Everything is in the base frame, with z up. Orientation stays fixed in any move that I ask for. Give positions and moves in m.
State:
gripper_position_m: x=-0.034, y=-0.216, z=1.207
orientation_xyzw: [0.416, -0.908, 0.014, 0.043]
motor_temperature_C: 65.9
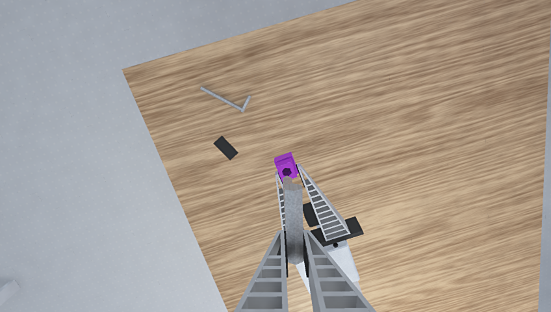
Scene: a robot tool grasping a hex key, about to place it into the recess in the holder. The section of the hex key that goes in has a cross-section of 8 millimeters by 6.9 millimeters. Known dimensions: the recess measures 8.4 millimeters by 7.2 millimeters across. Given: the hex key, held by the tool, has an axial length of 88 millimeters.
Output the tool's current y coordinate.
-0.216

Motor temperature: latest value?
65.9 C

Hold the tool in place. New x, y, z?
x=-0.034, y=-0.216, z=1.207
